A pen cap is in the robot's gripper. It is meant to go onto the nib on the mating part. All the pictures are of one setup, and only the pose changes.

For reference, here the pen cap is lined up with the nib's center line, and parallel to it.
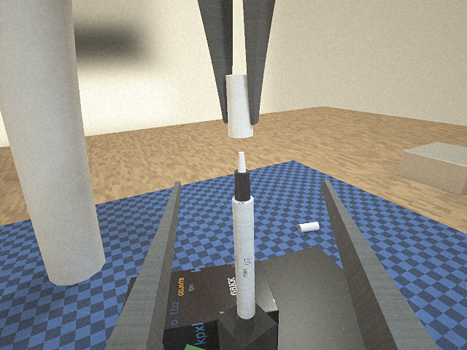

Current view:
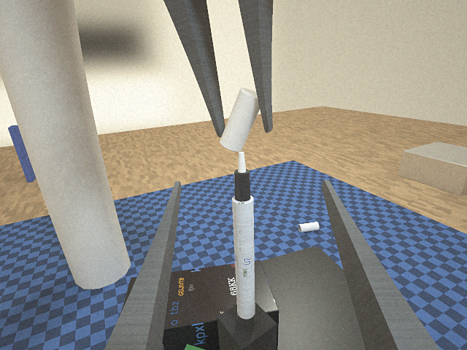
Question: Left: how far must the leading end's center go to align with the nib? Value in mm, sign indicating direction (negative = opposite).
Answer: -5.6
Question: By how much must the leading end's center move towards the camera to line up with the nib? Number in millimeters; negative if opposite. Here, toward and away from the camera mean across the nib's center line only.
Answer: 3.2
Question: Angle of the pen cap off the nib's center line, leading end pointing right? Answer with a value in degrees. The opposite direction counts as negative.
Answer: -23

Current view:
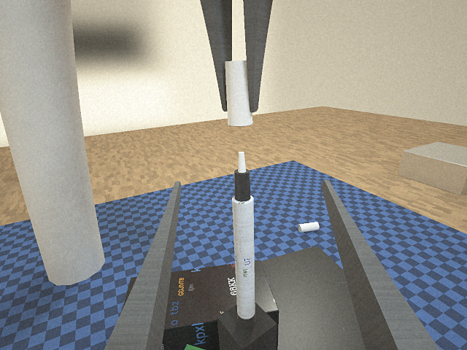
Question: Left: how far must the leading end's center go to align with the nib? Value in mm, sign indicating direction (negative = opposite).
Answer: -0.1
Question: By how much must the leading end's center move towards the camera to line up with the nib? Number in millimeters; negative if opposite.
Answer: 0.2
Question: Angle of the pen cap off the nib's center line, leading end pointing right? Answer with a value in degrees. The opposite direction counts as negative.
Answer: 0

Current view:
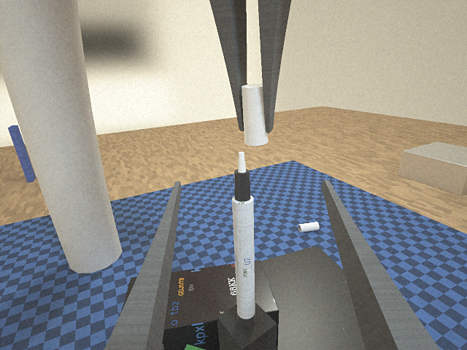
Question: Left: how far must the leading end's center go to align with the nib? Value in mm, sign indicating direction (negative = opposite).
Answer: 8.4
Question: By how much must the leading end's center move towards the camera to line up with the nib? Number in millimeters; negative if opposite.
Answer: 6.5
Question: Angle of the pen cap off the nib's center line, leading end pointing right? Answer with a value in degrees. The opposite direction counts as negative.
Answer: 2

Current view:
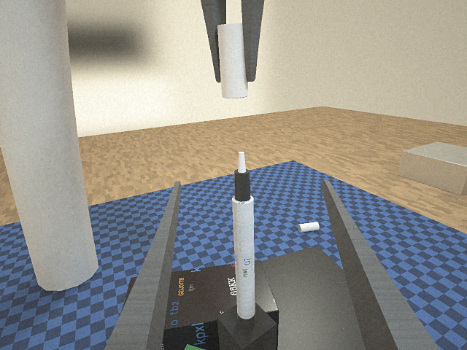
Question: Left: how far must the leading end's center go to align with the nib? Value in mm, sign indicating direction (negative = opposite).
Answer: -2.3
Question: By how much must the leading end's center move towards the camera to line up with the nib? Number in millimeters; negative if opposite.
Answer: -4.3
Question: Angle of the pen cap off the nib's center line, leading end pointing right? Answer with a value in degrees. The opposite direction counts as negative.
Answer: 0

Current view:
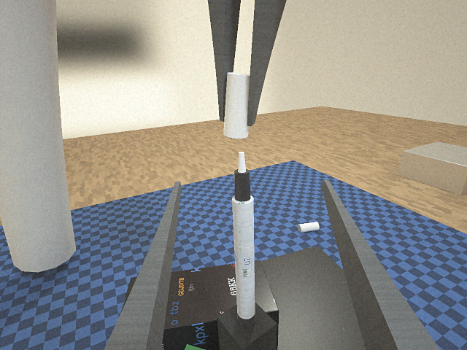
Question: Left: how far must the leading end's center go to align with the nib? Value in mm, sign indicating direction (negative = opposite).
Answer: -2.7
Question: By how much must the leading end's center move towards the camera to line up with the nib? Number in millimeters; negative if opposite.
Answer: -1.0
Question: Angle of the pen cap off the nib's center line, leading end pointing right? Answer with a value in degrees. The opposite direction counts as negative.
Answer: -7

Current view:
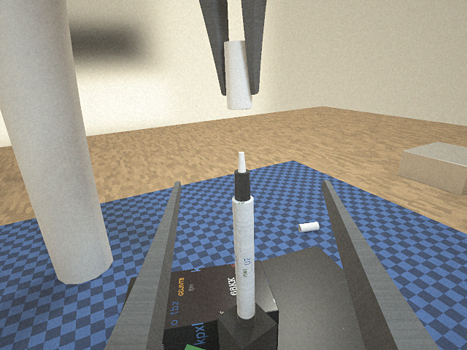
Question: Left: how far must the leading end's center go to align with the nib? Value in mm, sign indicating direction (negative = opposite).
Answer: -0.2
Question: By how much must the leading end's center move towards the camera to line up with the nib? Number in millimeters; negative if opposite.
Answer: 0.1
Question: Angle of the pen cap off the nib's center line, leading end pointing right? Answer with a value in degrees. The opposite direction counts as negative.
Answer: 0
